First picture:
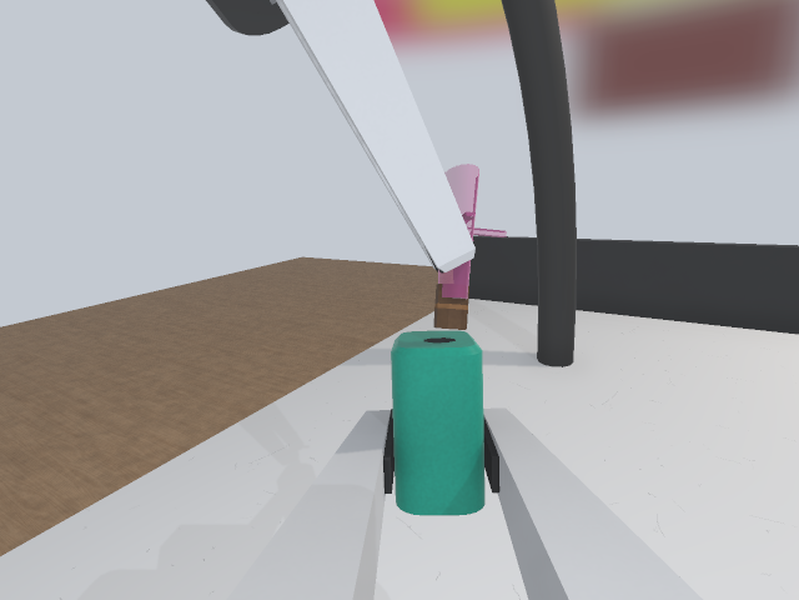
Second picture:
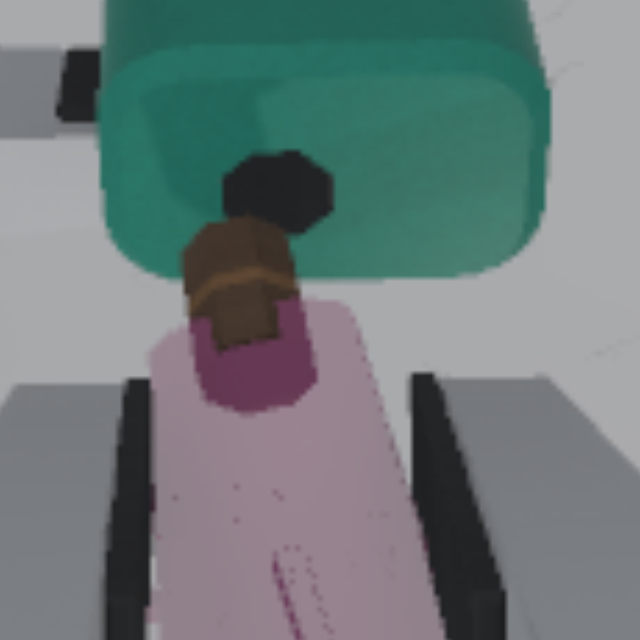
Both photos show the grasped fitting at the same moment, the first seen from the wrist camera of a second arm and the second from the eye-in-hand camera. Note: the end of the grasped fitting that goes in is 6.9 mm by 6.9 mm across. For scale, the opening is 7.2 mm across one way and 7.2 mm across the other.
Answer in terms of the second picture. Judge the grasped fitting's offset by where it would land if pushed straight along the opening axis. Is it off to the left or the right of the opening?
left

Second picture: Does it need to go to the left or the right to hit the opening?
right

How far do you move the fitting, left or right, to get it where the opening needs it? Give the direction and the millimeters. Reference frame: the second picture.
3 mm right

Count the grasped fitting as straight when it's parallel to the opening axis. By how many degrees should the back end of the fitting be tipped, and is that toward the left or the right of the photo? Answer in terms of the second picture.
6°, toward the left.

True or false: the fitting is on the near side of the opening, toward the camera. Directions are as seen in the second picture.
False

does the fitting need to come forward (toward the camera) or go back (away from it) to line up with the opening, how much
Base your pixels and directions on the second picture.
forward, 2 mm

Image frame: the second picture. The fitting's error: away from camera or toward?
Away from the camera.

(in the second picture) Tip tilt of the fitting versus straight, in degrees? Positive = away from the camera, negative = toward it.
-6°

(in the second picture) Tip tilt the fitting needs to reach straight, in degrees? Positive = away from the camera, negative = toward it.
+6°

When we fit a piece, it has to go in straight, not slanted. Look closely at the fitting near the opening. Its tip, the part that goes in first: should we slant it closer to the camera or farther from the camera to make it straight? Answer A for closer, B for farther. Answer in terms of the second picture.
B
